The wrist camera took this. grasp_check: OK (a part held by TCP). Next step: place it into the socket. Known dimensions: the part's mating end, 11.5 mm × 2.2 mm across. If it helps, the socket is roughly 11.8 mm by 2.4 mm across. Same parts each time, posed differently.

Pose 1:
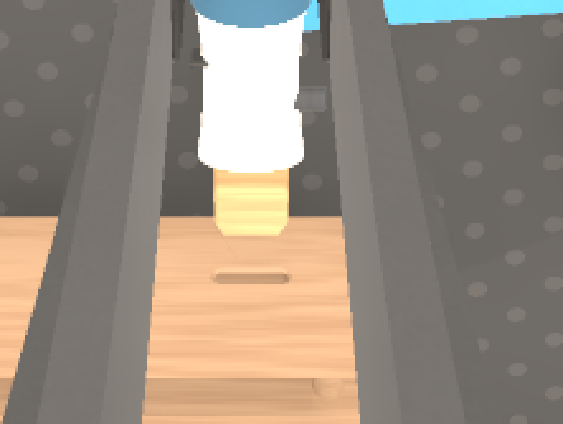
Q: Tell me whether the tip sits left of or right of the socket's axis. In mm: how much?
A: 0 mm
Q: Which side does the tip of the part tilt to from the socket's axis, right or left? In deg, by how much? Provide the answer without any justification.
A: 0 degrees
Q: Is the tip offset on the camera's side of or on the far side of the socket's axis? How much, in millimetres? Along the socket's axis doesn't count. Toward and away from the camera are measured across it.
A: 0 mm
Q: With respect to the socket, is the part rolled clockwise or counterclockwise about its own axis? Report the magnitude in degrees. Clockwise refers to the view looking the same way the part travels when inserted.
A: 0 degrees
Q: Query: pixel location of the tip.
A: (251, 230)
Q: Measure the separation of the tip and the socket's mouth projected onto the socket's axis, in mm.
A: 9

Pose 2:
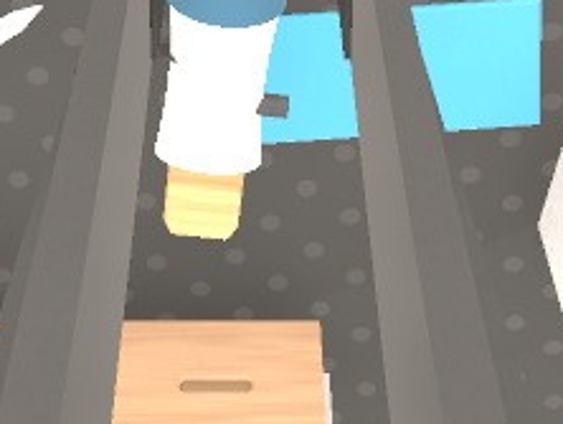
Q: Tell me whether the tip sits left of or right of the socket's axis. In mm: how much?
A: 2 mm left
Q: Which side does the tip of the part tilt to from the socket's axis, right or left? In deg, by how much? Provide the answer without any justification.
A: 6 degrees left
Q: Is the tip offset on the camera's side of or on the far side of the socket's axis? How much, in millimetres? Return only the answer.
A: 3 mm to the far side
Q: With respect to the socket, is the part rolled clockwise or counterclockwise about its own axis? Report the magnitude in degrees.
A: 2 degrees clockwise
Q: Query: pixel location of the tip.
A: (199, 232)
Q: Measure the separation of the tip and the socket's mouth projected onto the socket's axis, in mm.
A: 30

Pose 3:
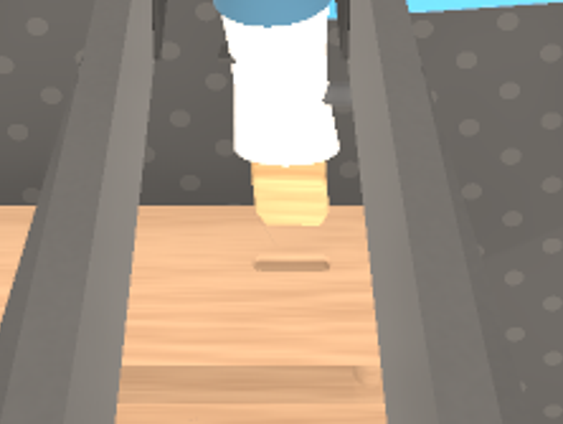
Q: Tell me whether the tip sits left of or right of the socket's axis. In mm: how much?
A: 0 mm
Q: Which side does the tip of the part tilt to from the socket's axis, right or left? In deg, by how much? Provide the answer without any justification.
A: 5 degrees right
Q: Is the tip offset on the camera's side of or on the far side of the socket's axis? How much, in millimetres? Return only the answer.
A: 2 mm to the far side
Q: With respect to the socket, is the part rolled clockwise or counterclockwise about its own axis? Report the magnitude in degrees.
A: 7 degrees clockwise
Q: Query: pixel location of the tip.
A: (293, 220)
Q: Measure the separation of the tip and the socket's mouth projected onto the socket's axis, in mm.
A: 7

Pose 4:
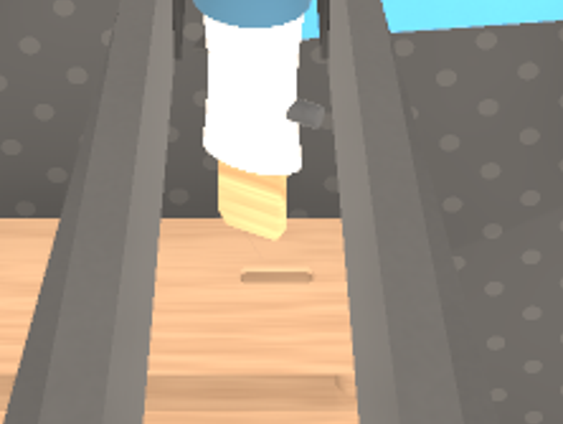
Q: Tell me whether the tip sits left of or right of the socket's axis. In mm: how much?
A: 4 mm left
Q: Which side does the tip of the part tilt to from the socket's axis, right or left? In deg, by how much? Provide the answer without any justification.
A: 0 degrees
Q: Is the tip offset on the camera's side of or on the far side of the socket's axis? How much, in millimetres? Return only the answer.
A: 4 mm to the camera's side
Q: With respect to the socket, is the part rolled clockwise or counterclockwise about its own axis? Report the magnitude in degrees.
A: 25 degrees clockwise
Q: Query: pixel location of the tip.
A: (252, 228)
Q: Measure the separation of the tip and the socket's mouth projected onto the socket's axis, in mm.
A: 13
